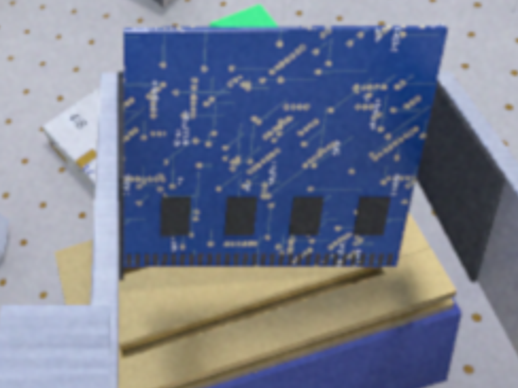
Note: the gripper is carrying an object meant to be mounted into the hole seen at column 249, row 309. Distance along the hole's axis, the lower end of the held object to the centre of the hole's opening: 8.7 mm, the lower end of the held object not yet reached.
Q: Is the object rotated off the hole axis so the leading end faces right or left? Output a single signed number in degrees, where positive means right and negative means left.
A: -12
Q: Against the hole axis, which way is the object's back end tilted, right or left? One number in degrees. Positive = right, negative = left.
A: +12
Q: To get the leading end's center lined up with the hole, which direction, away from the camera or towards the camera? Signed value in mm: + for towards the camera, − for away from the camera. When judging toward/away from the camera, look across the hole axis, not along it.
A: +6.1
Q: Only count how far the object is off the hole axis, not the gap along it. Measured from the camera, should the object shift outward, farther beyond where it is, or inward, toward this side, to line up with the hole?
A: Inward
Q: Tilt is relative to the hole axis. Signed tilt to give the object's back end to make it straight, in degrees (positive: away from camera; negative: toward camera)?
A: -18°
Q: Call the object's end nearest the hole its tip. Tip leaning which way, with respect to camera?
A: Toward the camera.
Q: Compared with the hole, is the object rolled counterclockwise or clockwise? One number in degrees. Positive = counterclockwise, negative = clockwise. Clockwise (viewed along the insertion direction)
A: -12
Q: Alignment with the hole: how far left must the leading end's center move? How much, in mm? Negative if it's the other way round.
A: +3.9
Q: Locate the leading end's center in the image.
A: [259, 264]
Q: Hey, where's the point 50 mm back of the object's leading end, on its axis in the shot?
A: [280, 70]
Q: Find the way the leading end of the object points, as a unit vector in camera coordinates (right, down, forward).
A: [0.02, 0.87, 0.49]
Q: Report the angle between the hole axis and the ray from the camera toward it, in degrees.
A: 26°
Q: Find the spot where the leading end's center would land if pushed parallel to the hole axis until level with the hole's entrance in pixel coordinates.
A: [262, 283]
